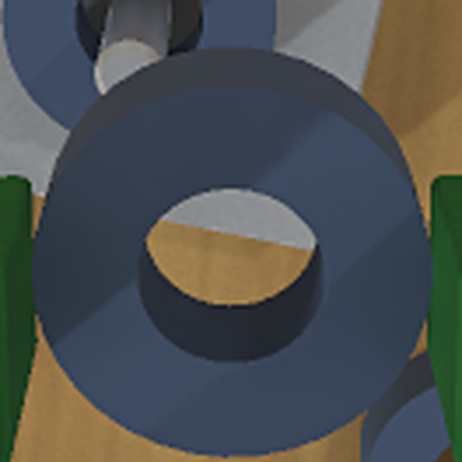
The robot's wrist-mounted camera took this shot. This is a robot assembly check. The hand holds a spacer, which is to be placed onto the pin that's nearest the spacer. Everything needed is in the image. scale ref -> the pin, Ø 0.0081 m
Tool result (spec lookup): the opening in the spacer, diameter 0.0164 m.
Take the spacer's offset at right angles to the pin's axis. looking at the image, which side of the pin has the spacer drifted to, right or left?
right

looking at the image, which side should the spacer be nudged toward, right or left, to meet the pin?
left

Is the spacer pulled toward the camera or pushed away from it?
pushed
